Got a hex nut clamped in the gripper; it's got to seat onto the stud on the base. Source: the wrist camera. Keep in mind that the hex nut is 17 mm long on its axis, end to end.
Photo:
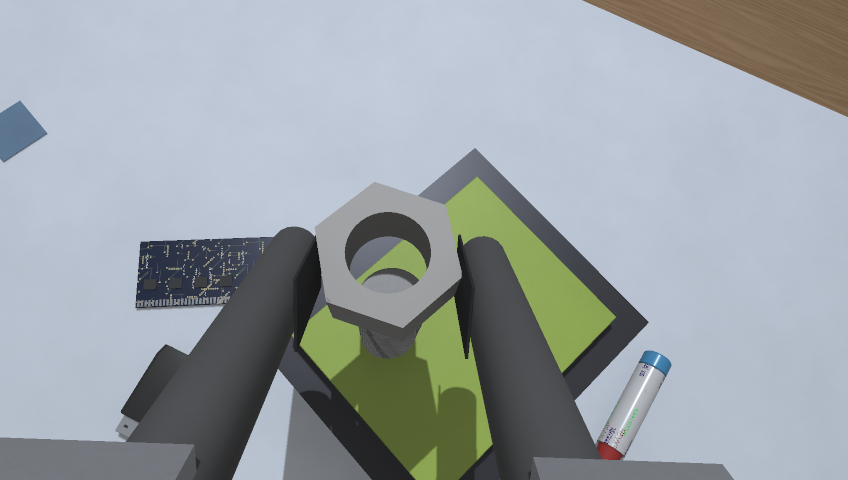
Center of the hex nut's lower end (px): [388, 272]
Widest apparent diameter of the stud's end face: 68 px
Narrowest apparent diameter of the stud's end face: 67 px
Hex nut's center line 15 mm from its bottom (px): [388, 254]
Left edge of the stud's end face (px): [358, 301]
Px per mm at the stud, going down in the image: 3.7
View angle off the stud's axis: 11°
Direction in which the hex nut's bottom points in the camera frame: [-0.05, 0.34, 0.94]
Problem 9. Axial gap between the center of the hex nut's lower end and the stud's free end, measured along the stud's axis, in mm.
Hard to tell when looking along the axis: roughly 0 to 12 mm. A side view would settle it.
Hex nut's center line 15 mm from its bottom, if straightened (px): [389, 257]
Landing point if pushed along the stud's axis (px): [388, 276]
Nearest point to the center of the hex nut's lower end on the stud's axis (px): [392, 299]
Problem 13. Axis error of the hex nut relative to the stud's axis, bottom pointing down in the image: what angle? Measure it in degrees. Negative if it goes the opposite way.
3
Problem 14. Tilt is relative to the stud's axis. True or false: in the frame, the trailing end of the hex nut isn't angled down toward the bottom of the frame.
True
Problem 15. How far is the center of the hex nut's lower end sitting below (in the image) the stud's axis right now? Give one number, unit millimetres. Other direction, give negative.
-7
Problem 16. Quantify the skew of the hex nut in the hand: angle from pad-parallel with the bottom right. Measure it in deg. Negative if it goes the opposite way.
0
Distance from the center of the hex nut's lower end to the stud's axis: 7 mm
